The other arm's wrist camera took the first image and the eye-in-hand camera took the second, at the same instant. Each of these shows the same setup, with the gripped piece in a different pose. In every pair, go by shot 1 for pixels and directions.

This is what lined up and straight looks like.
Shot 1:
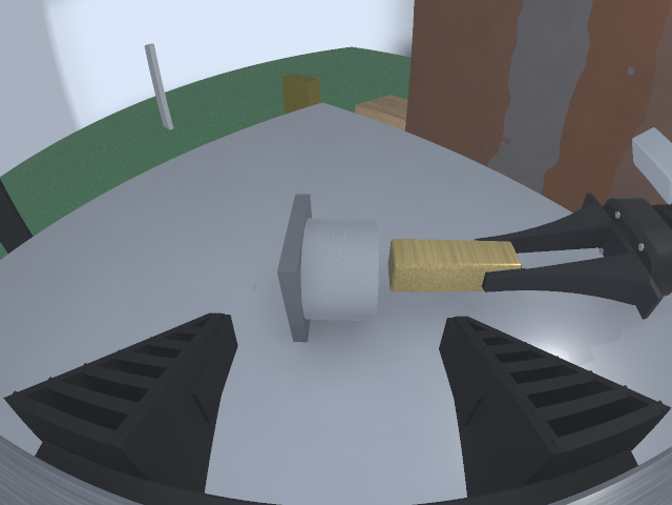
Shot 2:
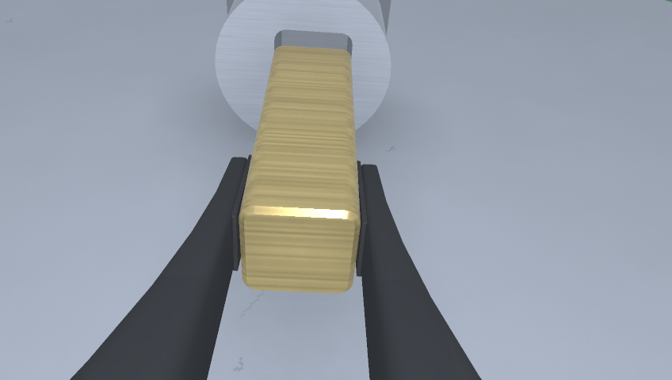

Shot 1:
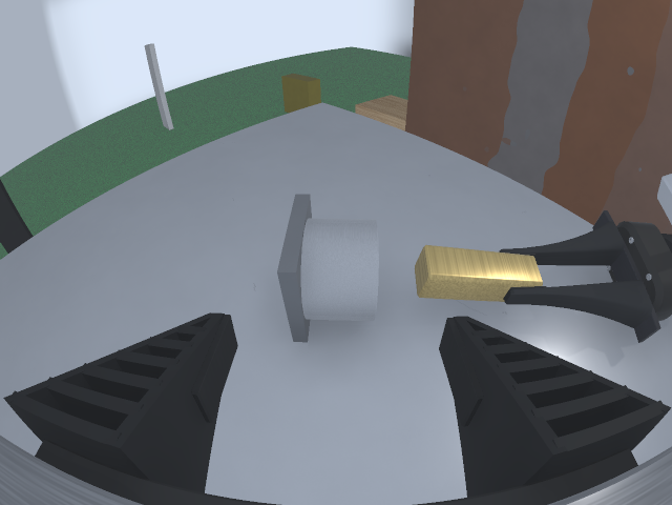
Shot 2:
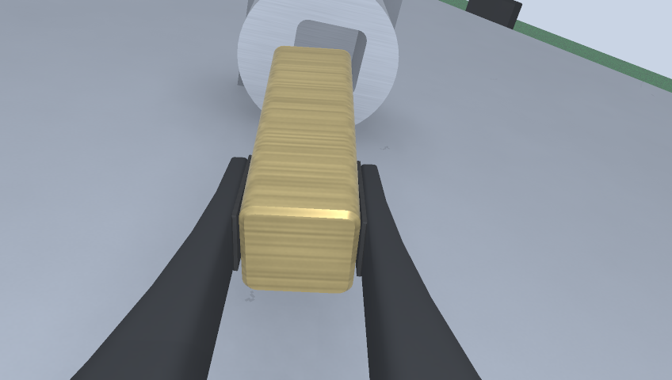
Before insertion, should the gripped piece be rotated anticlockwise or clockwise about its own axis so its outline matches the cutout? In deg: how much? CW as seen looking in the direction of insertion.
Clockwise, 8 deg
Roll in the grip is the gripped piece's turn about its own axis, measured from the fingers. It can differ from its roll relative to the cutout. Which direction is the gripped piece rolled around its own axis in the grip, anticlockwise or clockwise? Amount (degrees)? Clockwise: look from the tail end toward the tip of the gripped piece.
0 deg
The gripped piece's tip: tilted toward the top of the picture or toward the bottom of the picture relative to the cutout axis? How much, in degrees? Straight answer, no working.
Up, 4 deg
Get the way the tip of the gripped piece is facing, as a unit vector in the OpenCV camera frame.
[-1.00, -0.09, -0.03]
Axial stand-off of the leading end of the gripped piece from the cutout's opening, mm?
28.0 mm

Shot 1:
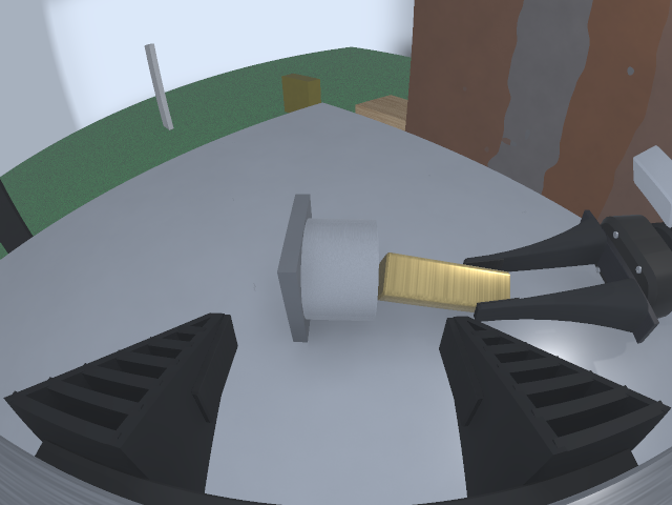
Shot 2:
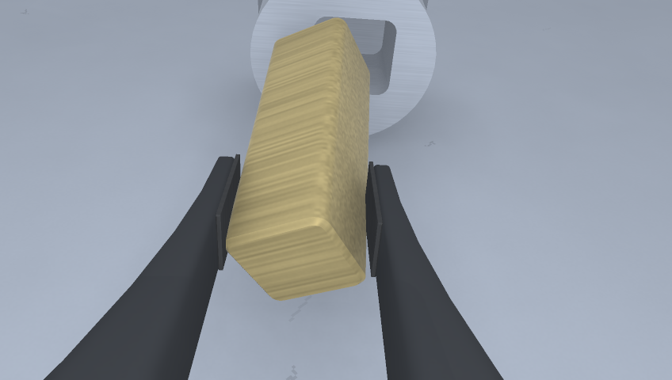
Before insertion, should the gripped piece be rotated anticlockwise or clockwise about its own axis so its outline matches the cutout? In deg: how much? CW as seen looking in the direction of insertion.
Clockwise, 28 deg
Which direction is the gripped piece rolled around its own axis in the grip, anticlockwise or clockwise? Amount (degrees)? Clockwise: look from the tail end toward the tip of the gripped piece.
Anticlockwise, 28 deg
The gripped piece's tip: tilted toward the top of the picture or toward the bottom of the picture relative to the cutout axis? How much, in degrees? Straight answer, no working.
Up, 8 deg
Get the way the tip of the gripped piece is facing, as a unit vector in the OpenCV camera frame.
[-0.99, -0.16, -0.03]
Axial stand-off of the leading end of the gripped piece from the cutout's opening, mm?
3.6 mm

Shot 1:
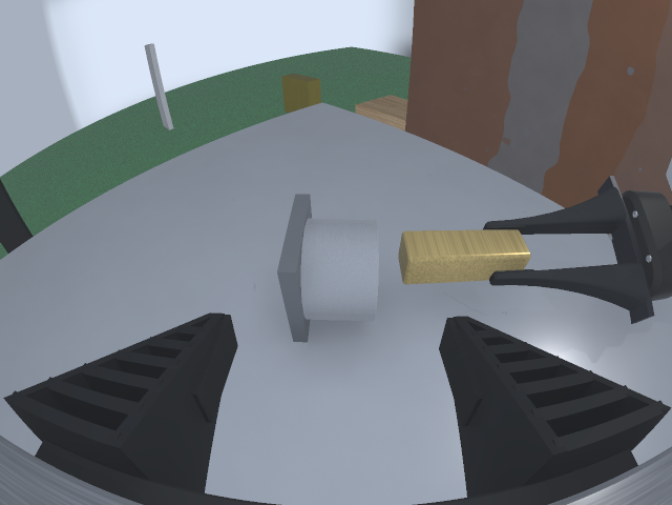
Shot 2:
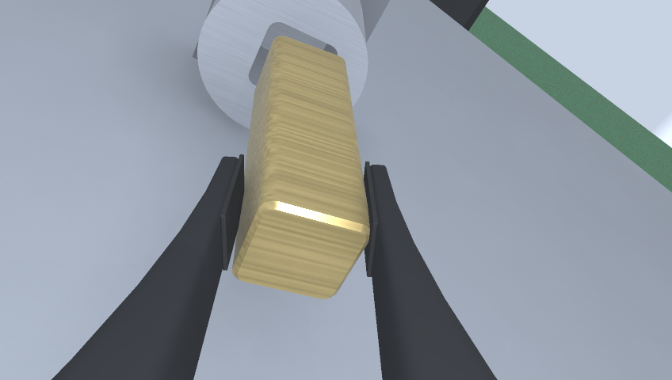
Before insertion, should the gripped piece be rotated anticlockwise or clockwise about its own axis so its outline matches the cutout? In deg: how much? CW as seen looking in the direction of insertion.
Clockwise, 4 deg
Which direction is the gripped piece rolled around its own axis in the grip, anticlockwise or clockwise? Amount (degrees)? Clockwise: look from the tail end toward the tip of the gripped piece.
Clockwise, 19 deg
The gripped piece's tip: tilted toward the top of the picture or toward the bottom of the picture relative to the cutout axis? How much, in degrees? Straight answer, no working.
Down, 2 deg
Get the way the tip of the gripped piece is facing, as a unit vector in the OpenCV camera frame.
[-1.00, 0.03, 0.00]
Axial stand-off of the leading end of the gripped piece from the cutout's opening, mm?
17.1 mm
